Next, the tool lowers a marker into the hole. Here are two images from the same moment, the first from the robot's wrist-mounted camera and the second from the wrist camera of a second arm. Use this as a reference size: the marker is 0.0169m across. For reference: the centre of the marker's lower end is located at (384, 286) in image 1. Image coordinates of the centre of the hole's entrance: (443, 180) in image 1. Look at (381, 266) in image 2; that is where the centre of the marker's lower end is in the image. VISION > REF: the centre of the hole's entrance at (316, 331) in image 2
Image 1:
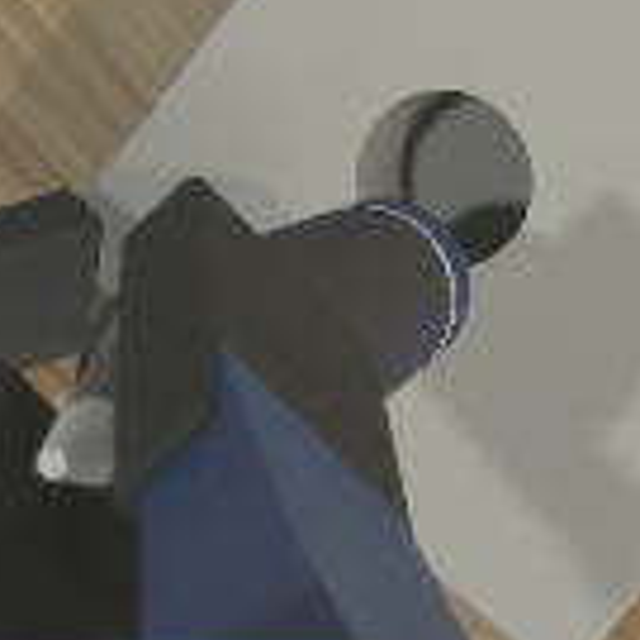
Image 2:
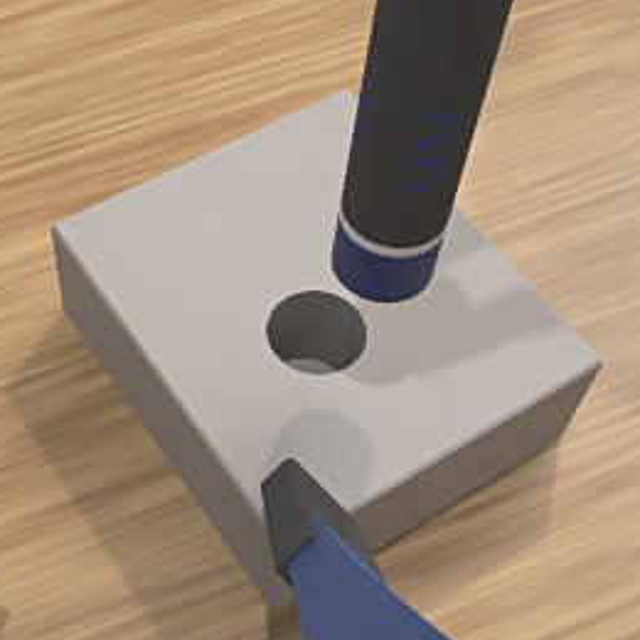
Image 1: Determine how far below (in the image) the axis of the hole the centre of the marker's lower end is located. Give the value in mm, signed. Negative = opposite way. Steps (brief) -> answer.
Leading end at (384, 286), hole at (443, 180)
Gap along the axis ≈ 25.3 mm
Pushed straight in, it lands at (433, 265)
Its miss has a component of 86.0 px toward the bottom of the picture
Scale that way ≈ 9.71 px/mm
Offset = 86.0 / 9.71 = 8.9 mm
Answer: 8.9
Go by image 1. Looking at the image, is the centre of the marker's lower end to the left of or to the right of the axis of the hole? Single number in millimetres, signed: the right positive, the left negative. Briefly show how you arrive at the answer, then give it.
Leading end at (384, 286), hole at (443, 180)
Gap along the axis ≈ 25.3 mm
Pushed straight in, it lands at (433, 265)
Its miss has a component of 10.9 px to the left
Scale that way ≈ 9.48 px/mm
Offset = 10.9 / 9.48 = 1.1 mm
Answer: -1.1
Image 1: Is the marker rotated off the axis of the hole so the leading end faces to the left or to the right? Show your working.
Leading end at (384, 286)
50 mm back along its center line: (289, 336)
If it were straight, that would be at (258, 339)
The difference has a component of 31.4 px to the right
At about 12.17 px/mm, that's 31.4 / 12.17 = 2.6 mm
Its tail end leans asin(2.6 / 50) = 3° that way, so its leading end points to the left
Answer: Left
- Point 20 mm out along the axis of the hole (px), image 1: (406, 190)
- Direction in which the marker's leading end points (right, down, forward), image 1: [0.21, 0.04, 0.98]
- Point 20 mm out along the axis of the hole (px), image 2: (328, 266)
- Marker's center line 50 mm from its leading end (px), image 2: (440, 15)
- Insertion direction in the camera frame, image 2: [-0.03, 0.50, 0.87]
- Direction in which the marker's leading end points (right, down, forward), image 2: [-0.04, 0.54, 0.84]
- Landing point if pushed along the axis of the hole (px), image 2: (361, 350)
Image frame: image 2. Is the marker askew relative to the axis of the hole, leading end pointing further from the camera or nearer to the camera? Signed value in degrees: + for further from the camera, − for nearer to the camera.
-3
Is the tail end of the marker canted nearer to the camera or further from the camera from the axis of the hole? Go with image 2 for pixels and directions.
Further
